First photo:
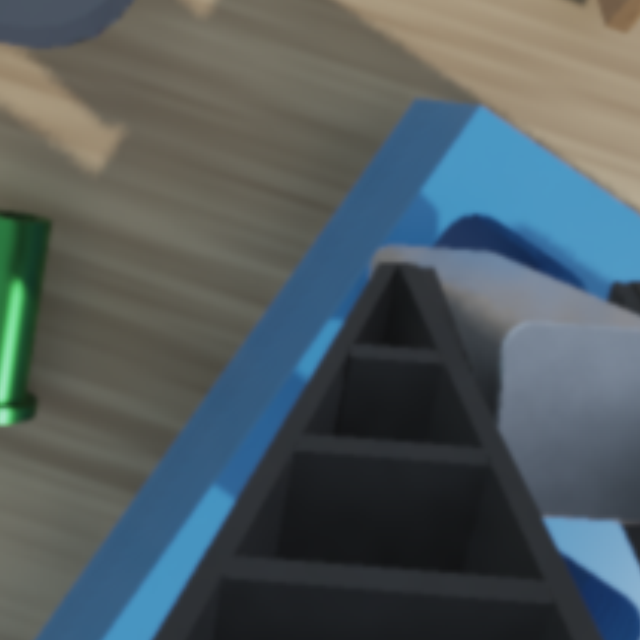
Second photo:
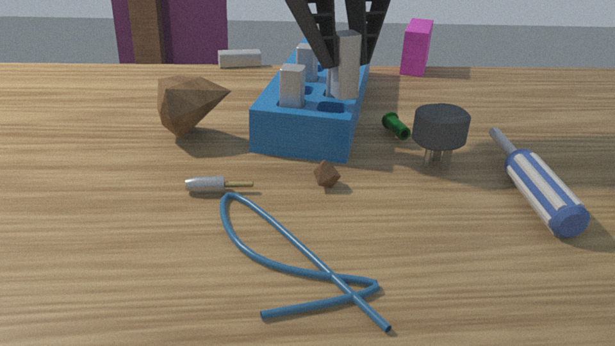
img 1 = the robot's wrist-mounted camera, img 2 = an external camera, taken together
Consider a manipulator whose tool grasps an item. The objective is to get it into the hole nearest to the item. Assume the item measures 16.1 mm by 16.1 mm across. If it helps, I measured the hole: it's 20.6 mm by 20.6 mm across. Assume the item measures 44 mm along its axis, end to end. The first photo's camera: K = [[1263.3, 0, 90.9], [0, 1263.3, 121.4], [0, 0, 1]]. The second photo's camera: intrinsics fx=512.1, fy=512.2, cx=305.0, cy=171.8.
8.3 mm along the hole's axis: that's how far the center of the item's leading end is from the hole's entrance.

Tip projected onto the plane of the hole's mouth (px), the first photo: [417, 303]
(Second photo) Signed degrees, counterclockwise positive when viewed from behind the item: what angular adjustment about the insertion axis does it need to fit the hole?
-30
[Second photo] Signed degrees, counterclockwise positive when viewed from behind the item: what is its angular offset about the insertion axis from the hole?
+30
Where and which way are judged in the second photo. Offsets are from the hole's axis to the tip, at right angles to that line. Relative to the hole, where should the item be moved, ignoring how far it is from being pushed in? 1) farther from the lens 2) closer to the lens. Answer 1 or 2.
2
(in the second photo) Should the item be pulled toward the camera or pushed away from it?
pulled
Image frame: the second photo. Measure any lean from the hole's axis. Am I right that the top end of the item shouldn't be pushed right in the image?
No
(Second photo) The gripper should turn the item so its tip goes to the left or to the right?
So the tip goes to the left.
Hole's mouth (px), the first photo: [486, 314]
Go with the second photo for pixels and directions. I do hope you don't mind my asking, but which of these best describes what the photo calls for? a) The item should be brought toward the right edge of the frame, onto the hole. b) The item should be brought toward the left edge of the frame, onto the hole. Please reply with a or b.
b
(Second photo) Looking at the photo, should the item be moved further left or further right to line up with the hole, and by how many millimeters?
Further left, 8.1 mm
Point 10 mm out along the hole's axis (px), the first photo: [512, 332]
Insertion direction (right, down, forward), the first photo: [0.02, -0.05, 1.00]
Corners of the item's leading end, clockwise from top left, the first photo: [371, 243], [508, 253], [496, 390], [359, 380]
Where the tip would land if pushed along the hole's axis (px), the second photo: [343, 106]
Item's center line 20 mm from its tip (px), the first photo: [493, 356]
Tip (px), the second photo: [344, 95]
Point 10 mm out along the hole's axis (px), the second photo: [332, 93]
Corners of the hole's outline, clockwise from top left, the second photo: [319, 100], [347, 103], [344, 113], [315, 110]
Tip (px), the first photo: [434, 317]
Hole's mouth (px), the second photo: [331, 107]
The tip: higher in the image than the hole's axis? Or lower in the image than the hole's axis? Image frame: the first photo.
Higher
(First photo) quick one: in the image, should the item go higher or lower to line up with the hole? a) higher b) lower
b
